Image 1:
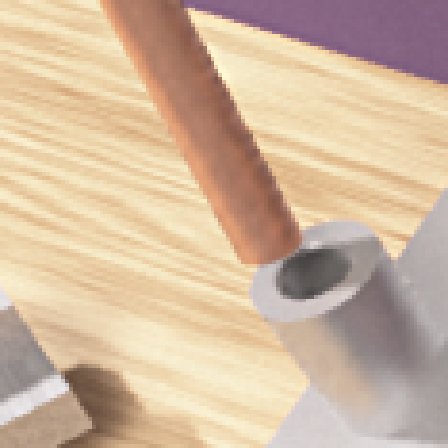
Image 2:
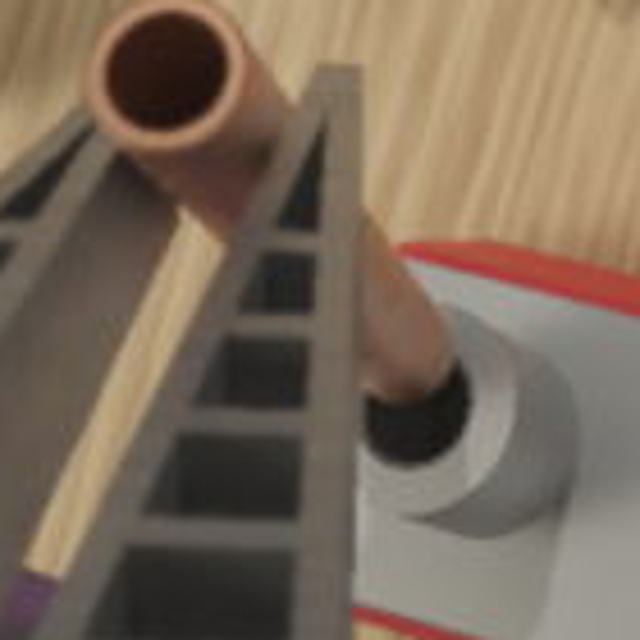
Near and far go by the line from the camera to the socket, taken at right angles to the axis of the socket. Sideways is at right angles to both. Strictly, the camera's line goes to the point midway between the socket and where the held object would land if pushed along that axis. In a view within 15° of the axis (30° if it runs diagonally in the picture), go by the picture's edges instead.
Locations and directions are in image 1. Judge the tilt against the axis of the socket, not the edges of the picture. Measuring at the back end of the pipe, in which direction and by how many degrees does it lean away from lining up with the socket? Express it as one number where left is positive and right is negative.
-7°
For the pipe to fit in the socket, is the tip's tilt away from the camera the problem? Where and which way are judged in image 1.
No
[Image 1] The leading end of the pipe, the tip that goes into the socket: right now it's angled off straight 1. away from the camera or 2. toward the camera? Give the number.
2
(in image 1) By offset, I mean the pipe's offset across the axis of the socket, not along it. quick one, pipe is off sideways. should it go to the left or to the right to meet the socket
to the right
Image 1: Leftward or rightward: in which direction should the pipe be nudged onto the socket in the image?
Rightward
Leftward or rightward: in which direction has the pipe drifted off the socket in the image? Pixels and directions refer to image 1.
Leftward
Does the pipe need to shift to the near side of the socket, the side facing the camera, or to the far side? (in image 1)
near
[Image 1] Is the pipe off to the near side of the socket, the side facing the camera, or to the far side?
far
